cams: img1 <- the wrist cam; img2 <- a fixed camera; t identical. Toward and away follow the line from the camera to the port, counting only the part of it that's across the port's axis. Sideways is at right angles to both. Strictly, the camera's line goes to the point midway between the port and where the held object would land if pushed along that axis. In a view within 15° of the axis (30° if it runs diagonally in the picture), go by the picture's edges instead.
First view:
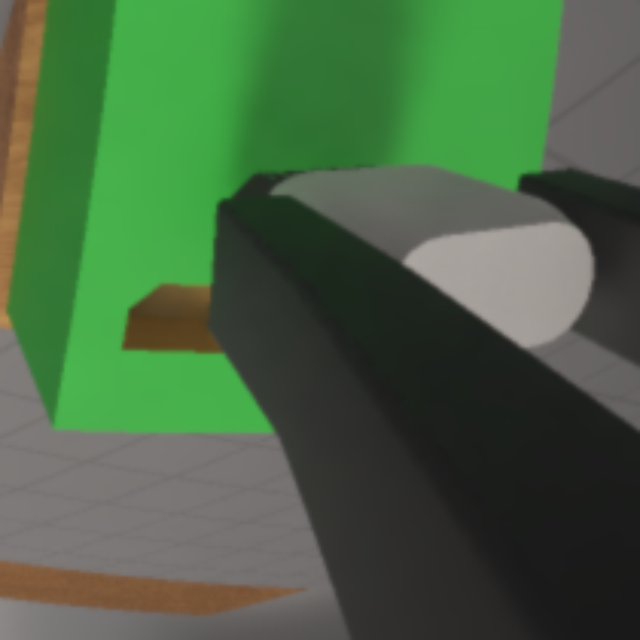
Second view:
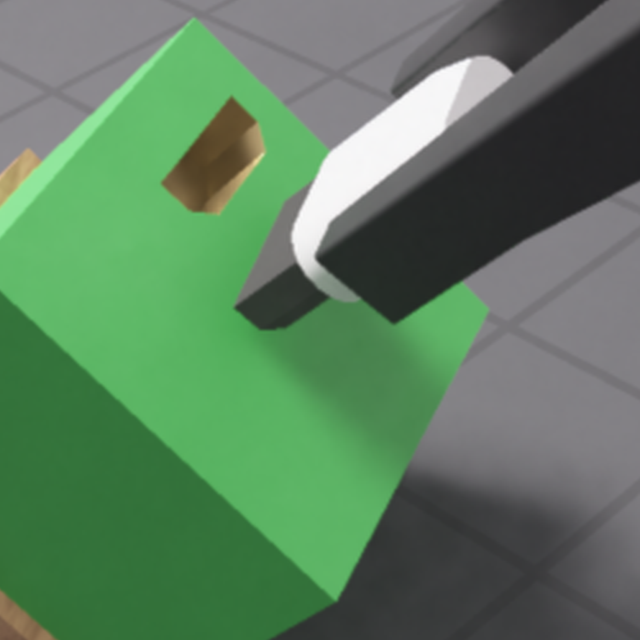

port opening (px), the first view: (217, 319)
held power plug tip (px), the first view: (311, 202)
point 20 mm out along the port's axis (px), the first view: (279, 384)
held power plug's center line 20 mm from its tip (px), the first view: (389, 240)
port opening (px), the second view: (219, 160)
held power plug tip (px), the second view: (280, 272)
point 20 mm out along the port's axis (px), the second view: (311, 81)
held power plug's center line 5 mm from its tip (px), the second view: (304, 255)
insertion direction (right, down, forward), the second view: [-0.62, 0.45, 0.64]
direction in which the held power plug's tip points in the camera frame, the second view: [-0.65, 0.44, 0.63]
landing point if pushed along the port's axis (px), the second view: (274, 276)
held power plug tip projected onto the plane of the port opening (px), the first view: (307, 199)

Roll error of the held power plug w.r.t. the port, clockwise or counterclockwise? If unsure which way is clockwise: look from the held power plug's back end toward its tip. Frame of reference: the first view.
counterclockwise

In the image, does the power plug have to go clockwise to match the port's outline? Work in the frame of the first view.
Yes.

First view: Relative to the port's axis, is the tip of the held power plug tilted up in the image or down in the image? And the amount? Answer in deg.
down, 1 degree

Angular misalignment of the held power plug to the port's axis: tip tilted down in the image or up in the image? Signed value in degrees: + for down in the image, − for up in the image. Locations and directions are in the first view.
+1

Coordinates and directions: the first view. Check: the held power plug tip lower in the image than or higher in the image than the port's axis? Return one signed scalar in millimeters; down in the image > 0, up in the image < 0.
-13.8

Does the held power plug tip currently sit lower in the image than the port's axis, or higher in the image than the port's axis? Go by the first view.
higher
